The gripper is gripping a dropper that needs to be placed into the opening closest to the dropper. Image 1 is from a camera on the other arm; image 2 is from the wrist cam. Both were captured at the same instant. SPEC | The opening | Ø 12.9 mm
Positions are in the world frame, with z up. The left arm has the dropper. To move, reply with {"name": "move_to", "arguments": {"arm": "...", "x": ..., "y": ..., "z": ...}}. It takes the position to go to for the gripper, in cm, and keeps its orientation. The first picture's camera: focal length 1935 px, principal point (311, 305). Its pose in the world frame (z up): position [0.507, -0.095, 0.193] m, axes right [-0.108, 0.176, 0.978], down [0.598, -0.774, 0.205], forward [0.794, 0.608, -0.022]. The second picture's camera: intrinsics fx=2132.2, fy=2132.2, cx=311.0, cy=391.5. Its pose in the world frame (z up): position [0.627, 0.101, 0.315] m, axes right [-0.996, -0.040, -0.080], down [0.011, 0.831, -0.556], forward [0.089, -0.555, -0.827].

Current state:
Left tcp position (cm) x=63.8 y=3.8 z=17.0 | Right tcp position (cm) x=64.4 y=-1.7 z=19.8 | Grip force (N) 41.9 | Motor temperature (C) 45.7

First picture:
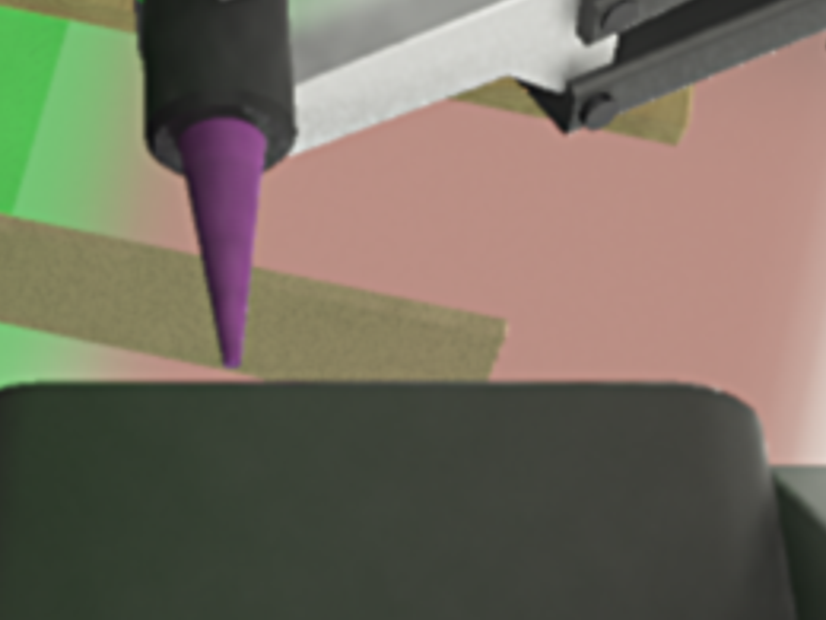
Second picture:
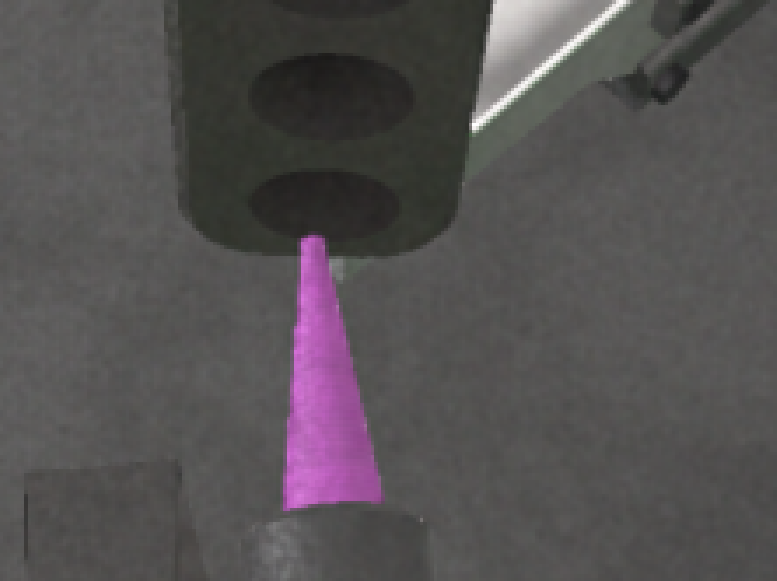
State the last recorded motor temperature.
45.7 C
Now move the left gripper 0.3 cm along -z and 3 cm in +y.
{"name": "move_to", "arguments": {"arm": "left", "x": 63.8, "y": 6.8, "z": 16.7}}
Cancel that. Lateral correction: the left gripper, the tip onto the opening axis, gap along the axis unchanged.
{"name": "move_to", "arguments": {"arm": "left", "x": 63.6, "y": 3.9, "z": 17.5}}
